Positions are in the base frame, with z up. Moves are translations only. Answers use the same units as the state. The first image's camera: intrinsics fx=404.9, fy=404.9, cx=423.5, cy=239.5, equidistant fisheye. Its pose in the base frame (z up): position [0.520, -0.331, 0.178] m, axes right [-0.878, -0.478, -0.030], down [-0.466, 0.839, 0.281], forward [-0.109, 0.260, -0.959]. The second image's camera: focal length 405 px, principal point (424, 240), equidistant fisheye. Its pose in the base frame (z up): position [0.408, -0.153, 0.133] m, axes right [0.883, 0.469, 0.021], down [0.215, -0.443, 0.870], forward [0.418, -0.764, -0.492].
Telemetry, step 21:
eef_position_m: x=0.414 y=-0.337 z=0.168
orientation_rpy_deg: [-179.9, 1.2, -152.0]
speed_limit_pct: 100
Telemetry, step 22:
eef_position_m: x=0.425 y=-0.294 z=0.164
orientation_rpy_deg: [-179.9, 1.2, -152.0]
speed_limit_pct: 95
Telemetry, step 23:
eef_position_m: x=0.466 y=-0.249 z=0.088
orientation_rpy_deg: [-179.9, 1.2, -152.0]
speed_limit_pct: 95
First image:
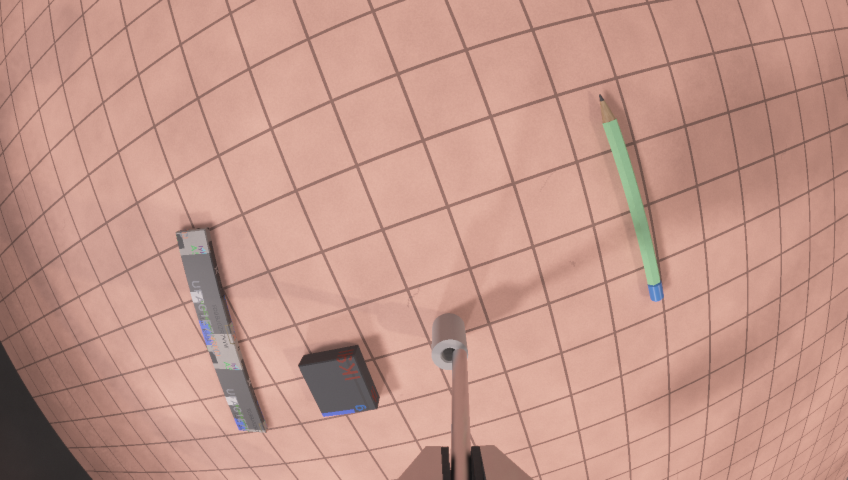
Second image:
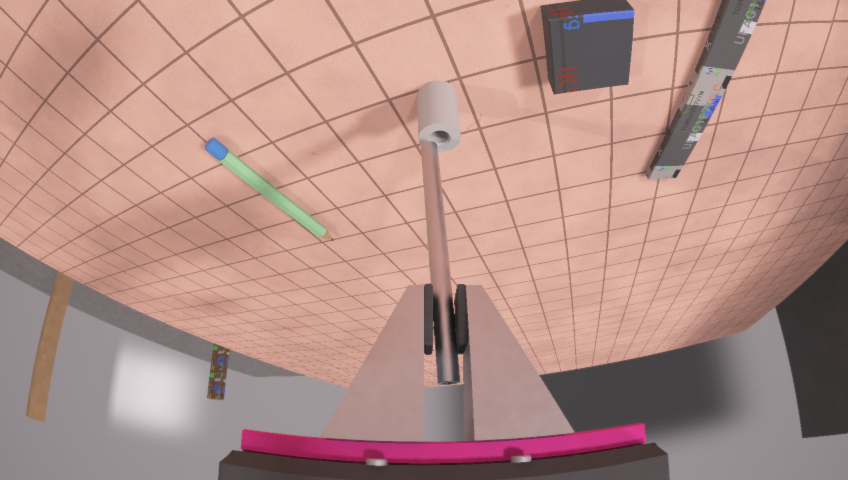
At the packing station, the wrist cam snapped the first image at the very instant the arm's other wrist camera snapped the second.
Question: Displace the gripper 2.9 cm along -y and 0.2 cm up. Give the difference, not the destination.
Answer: x=0.000 y=-0.029 z=0.002
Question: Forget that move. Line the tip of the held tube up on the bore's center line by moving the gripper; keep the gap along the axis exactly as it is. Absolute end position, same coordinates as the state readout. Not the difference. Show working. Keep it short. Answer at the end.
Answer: Now at x=0.466 y=-0.249 z=0.088
Move by x=0.003 y=0.004 z=0.000
x: 0.466 + 0.003 = 0.469
y: -0.249 + 0.004 = -0.245
z: 0.088 + 0.000 = 0.088
=> x=0.469 y=-0.245 z=0.088
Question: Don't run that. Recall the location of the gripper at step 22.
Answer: x=0.425 y=-0.294 z=0.164
